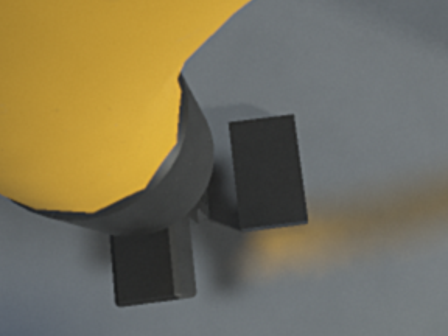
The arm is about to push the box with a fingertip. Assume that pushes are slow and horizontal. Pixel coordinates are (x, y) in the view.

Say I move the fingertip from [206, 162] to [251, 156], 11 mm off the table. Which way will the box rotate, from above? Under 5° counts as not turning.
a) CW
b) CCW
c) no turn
a
